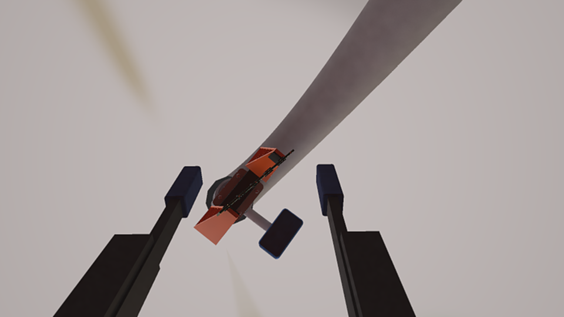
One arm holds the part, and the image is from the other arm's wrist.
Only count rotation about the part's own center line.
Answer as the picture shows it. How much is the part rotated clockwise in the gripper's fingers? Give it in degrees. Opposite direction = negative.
+11

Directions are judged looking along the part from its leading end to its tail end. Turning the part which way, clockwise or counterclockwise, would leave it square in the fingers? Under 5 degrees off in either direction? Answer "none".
counterclockwise

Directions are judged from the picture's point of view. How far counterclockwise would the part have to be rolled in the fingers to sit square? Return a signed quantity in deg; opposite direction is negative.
+11
